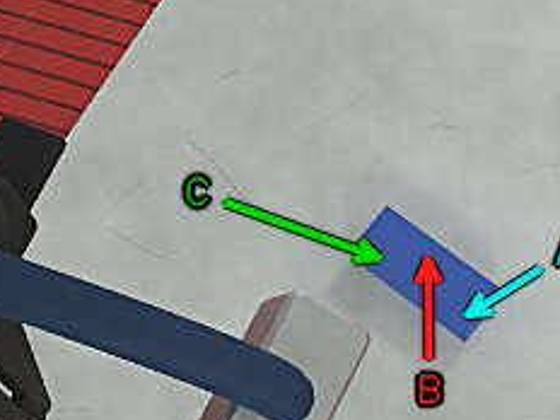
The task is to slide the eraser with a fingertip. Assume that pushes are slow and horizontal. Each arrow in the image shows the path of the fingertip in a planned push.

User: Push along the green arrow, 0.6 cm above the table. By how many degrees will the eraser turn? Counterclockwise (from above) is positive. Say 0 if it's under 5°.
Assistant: 0
